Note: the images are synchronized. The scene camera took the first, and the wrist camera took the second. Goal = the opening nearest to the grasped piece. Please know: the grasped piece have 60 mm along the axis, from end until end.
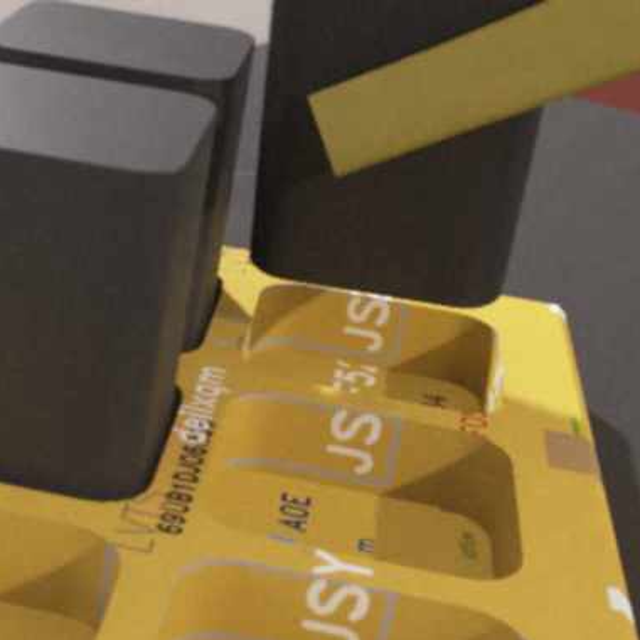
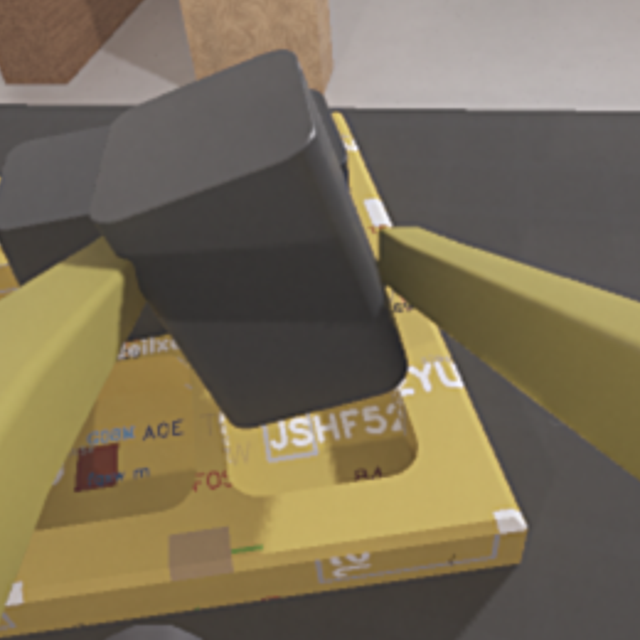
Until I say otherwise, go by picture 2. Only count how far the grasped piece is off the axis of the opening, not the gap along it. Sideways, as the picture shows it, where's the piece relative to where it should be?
Too far right
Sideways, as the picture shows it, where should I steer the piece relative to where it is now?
Further left
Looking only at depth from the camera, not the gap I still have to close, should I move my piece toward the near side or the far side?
Toward the near side.
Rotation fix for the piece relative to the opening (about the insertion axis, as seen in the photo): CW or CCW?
CCW
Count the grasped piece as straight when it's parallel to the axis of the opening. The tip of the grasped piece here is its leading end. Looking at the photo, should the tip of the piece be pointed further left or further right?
It should be pointed further left.
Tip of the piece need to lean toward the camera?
No
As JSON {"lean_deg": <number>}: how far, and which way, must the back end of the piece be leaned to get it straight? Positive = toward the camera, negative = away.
{"lean_deg": 2.3}
